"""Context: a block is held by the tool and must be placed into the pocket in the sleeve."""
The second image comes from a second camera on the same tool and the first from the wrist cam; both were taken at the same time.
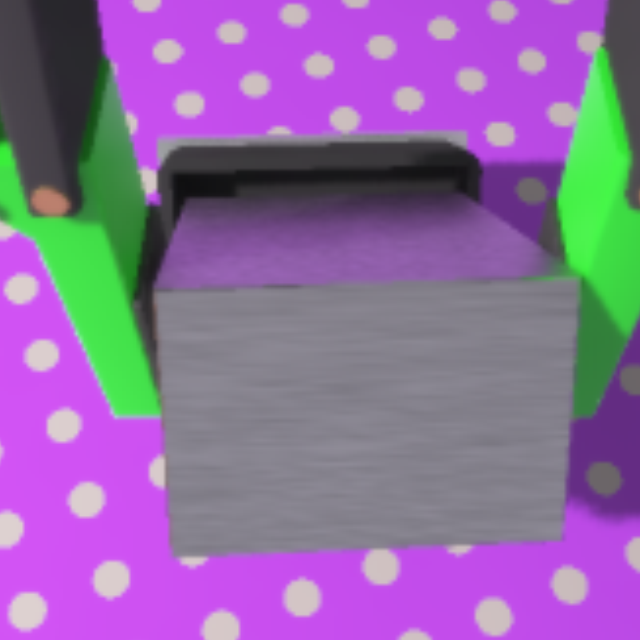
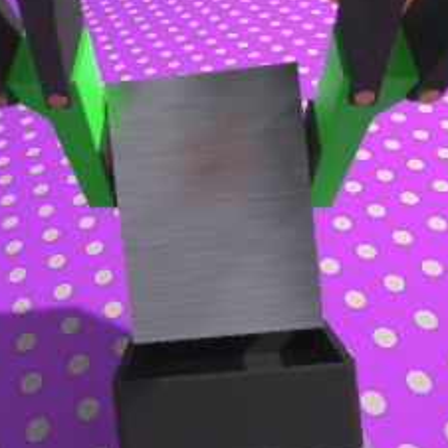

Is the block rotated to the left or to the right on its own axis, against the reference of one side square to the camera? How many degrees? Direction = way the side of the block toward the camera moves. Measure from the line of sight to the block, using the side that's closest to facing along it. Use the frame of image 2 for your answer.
0°

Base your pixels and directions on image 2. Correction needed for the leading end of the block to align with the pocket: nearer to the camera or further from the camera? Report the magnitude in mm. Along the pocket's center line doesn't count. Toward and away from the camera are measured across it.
Nearer, 0.4 mm
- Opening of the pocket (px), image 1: (322, 275)
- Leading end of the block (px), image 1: (325, 286)
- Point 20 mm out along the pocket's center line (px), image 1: (329, 297)
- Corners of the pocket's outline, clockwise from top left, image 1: (170, 172), (468, 164), (461, 370), (182, 380)
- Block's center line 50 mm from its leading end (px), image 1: (347, 355)
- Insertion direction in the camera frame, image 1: [-0.06, -0.30, 0.95]
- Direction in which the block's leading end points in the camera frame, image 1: [-0.05, -0.30, 0.95]
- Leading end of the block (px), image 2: (225, 315)
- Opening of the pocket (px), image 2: (228, 341)
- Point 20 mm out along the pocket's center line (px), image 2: (222, 284)
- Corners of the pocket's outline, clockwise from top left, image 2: (142, 326), (310, 311), (345, 362), (121, 380)
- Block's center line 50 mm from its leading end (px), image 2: (210, 172)
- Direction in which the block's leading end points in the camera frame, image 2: [0.11, 0.99, 0.02]
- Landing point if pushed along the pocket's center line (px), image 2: (228, 341)
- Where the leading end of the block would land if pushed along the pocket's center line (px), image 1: (322, 277)
